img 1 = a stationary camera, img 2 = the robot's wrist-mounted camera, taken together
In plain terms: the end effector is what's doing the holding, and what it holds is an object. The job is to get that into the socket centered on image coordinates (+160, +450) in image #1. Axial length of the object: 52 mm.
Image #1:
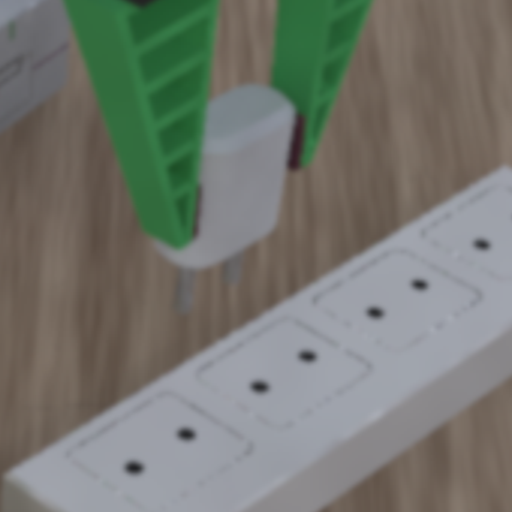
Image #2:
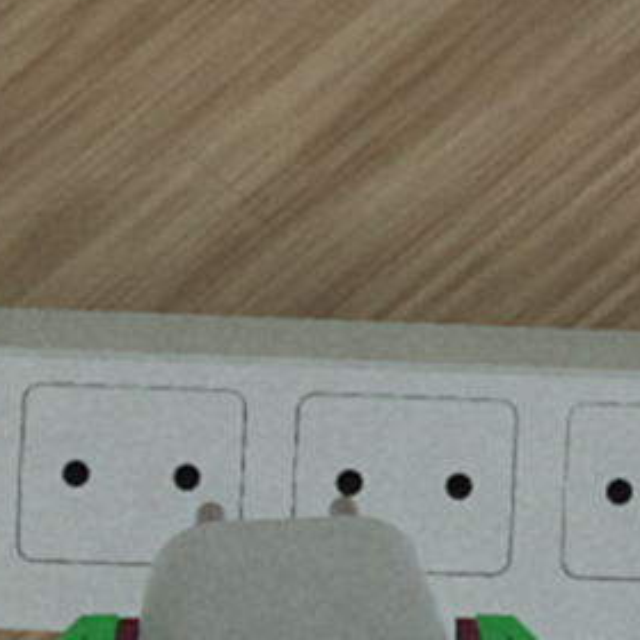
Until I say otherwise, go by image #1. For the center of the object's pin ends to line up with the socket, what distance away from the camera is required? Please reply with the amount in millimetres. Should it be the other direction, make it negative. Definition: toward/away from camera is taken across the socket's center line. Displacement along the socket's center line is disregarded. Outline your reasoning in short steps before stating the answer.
Image #1: tip at (205, 295), socket at (160, 450)
Image #2: tip at (276, 512), socket at (131, 475)
Let g be the gap along the axis, d the offset away from image #1's camera, and s the offset to the right in image #1
s ≈ 7.0 mm
In image #1 it looks 39.4 mm out along the axis: 0.76 g + 0.65 d - 0.01 s = 39.4
In image #2 it looks 0.0 mm out along the axis: 0.45 g - 0.69 d + 0.56 s = 0.0
Solving: g = 30.2 mm, d = 25.4 mm
Answer: -25.4

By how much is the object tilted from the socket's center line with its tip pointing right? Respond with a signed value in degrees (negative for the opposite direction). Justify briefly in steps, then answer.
Tip at (205, 295)
50 mm back along its center line: (232, 117)
If it were straight, that would be at (225, 122)
The difference has a component of 6.9 px right
At about 4.32 px/mm, that's 6.9 / 4.32 = 1.6 mm
Its tail end leans asin(1.6 / 50) = 2° that way, so its tip points left
Answer: -2

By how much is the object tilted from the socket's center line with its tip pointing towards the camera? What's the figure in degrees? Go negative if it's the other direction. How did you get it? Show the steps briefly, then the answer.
Tip at (205, 295)
50 mm back along its center line: (232, 117)
If it were straight, that would be at (225, 122)
The difference has a component of 4.9 px farther from the camera
At about 2.31 px/mm, that's 4.9 / 2.31 = 2.1 mm
Its tail end leans asin(2.1 / 50) = 2° that way, so its tip points closer to the camera
Answer: 2

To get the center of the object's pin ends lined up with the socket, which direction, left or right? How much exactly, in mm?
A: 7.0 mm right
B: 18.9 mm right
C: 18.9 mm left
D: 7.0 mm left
D
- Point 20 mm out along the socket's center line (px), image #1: (166, 388)
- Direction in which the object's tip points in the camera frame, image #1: [-0.05, 0.76, 0.65]
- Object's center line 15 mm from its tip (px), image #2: (283, 573)
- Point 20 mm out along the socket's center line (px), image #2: (114, 540)
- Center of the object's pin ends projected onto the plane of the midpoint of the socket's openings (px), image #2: (275, 419)
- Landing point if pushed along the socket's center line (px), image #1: (195, 390)

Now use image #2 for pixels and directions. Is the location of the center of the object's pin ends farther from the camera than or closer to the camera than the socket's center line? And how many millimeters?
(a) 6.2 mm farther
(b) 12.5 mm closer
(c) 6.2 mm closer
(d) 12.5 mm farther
b

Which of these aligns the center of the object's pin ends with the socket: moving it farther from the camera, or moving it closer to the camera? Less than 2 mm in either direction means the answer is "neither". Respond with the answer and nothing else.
Farther
